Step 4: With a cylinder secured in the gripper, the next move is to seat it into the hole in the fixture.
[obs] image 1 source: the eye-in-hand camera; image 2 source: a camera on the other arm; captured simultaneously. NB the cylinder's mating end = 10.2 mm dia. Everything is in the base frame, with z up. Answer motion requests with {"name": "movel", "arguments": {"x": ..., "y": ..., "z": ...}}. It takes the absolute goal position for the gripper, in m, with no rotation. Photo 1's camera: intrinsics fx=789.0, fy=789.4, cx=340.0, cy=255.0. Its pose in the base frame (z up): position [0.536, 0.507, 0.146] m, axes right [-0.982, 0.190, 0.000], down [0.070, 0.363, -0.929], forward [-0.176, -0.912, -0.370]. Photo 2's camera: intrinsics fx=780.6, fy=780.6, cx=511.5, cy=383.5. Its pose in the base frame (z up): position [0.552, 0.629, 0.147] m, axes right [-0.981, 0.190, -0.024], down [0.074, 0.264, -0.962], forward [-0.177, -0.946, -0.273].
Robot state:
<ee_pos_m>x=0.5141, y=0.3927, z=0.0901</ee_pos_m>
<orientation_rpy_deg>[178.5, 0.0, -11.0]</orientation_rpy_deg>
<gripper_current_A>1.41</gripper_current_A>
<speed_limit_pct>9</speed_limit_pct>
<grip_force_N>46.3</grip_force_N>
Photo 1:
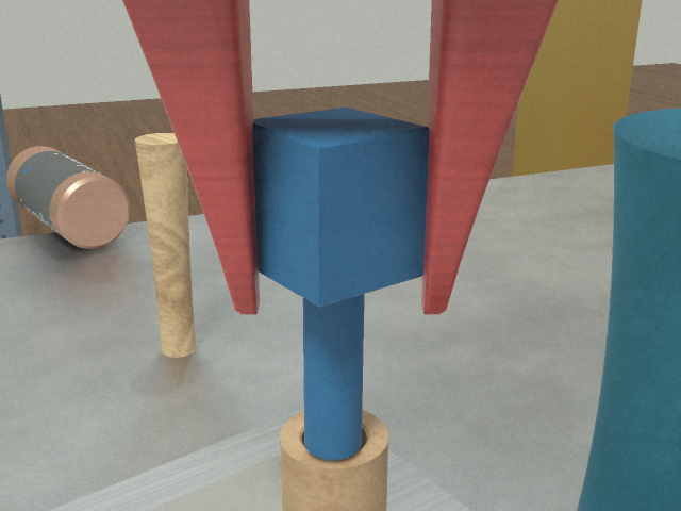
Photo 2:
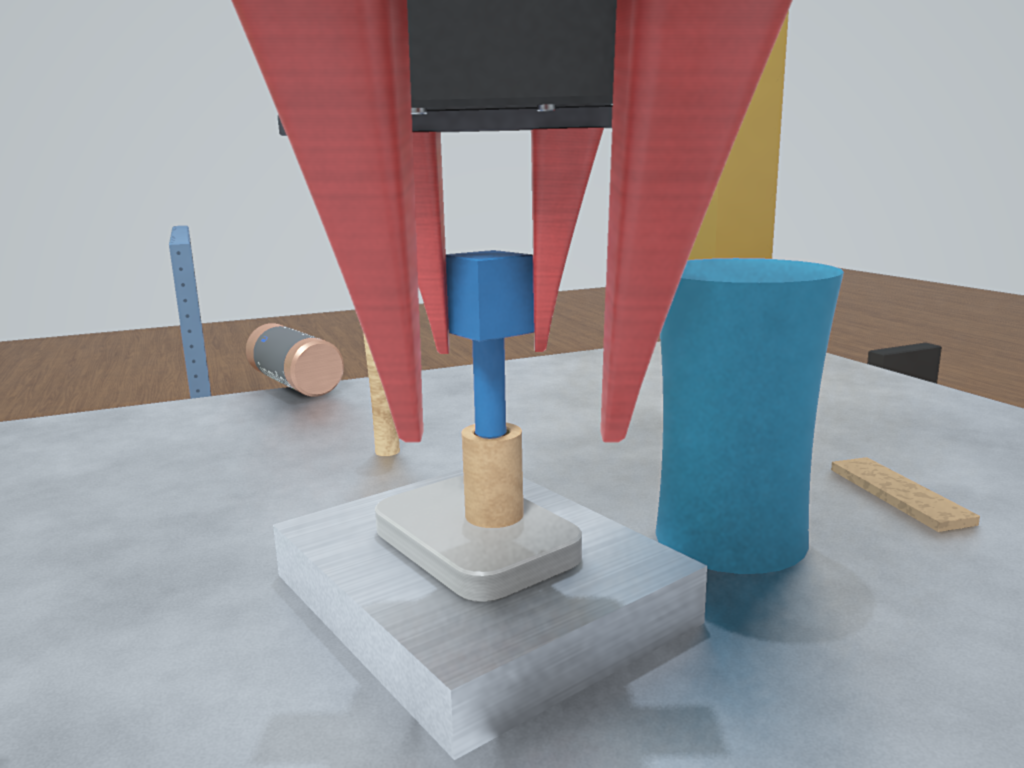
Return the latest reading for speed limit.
9%

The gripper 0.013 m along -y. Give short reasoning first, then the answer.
Now at x=0.5141, y=0.3927, z=0.0901
Move by x=0.0000, y=-0.0130, z=0.0000
x: 0.5141 + 0.0000 = 0.5141
y: 0.3927 - 0.0130 = 0.3797
z: 0.0901 + 0.0000 = 0.0901
Answer: {"name": "movel", "arguments": {"x": 0.5141, "y": 0.3797, "z": 0.0901}}
